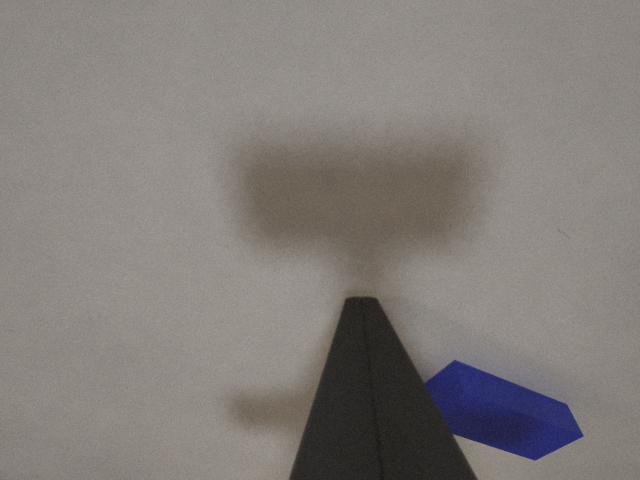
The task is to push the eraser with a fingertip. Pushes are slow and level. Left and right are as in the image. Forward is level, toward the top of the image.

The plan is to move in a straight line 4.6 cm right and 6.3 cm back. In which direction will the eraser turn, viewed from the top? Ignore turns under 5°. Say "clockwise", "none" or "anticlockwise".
anticlockwise

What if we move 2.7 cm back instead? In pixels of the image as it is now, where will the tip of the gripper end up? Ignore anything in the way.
[355, 359]
